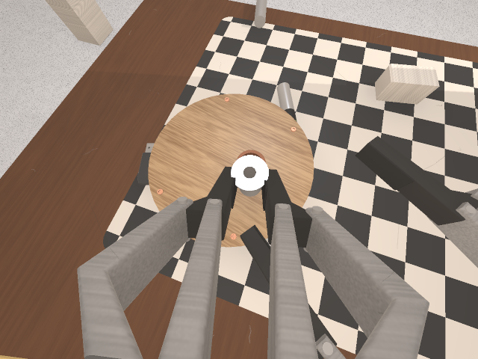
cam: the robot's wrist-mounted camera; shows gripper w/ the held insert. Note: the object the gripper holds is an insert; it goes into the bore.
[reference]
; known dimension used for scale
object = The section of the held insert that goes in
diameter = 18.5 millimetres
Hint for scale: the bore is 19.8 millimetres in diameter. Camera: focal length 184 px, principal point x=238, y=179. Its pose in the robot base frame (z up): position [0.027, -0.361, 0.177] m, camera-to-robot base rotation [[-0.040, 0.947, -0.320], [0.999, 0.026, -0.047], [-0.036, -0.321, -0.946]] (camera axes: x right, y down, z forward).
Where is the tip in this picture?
x=250, y=185

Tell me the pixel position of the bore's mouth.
x=250, y=163

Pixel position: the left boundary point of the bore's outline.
x=239, y=162

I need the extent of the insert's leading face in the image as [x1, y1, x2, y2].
[239, 174, 261, 196]

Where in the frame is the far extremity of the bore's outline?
x=251, y=152

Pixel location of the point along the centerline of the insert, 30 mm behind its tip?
x=249, y=172

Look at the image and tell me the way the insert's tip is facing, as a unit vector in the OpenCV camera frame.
[0.07, 0.31, 0.95]

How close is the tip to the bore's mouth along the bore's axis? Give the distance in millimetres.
1.6 mm

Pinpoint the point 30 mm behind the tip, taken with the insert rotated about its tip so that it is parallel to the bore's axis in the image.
x=251, y=172

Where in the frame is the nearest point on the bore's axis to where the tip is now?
x=250, y=162

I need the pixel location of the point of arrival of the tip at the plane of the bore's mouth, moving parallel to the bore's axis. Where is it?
x=250, y=186

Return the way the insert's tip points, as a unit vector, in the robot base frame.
[-0.01, 0.04, -1.00]

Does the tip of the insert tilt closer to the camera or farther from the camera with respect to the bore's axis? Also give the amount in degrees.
Farther, 1°

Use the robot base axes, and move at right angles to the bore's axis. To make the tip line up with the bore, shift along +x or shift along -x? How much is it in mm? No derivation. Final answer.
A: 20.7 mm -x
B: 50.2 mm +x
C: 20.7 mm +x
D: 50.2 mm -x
A

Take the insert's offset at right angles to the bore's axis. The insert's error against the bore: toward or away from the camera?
Toward

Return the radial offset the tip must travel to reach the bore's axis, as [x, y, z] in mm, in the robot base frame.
[-20.7, 0.1, 0.0]
